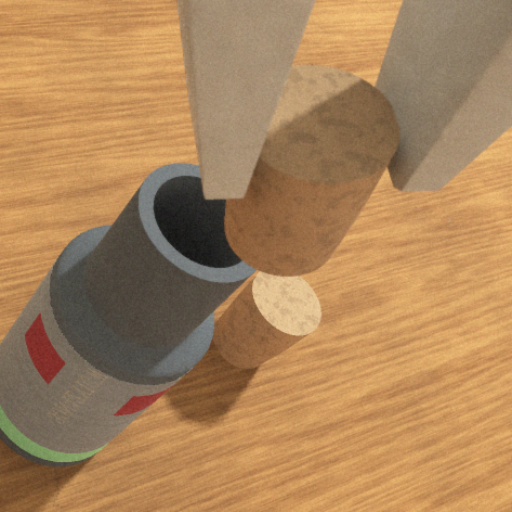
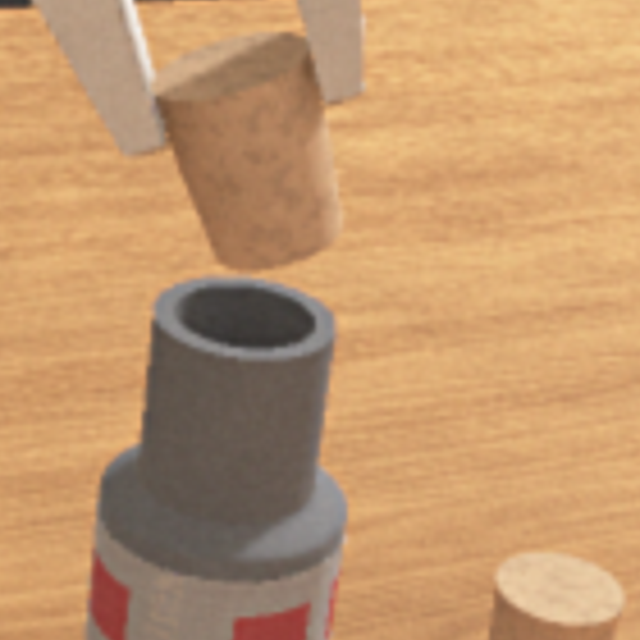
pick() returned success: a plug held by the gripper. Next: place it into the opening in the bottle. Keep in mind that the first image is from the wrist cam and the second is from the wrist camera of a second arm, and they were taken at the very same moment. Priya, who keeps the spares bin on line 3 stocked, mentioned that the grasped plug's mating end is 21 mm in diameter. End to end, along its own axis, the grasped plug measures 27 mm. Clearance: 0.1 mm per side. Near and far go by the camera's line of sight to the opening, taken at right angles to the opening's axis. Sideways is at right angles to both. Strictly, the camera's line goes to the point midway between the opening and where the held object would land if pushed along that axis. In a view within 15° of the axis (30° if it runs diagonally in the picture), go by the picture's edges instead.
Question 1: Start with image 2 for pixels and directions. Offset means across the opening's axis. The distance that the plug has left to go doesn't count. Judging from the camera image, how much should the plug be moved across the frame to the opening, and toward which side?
3.5 mm toward the left

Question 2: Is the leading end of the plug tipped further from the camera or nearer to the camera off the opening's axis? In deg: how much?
Further, 2°

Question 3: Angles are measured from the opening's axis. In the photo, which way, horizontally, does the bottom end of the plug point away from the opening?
Right

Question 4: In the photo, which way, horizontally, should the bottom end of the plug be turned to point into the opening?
Left

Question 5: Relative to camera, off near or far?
Near

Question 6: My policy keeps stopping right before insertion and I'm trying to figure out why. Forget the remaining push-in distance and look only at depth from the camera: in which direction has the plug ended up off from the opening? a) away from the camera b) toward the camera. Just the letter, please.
b

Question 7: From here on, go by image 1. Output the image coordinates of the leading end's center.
(280,229)

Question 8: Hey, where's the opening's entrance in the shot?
(203,220)

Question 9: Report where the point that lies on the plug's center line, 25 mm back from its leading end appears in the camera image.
(315,128)

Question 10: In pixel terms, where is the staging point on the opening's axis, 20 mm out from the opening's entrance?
(258,157)

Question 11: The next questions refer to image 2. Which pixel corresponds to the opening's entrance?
(245,316)

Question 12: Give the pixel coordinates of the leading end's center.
(279,239)

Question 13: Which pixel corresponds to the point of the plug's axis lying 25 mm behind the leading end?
(232,75)

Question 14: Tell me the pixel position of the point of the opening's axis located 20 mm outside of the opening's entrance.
(260,192)

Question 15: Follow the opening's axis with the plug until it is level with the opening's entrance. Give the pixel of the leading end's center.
(263,362)

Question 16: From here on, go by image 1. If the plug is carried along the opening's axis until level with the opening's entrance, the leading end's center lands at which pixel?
(222,287)

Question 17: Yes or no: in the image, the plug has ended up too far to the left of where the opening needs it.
No

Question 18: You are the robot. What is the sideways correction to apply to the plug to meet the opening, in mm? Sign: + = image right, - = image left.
-11.0 mm

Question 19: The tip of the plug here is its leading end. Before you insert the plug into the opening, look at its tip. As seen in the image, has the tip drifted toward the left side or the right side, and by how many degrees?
The right side, 16 degrees

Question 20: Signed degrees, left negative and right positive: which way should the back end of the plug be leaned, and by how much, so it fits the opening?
+16°
